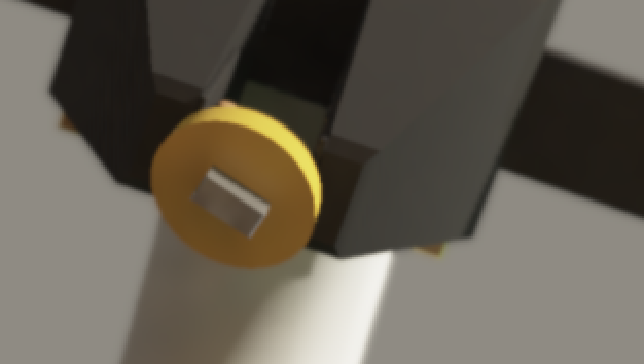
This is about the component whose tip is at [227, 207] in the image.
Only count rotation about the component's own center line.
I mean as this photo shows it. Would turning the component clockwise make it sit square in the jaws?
No
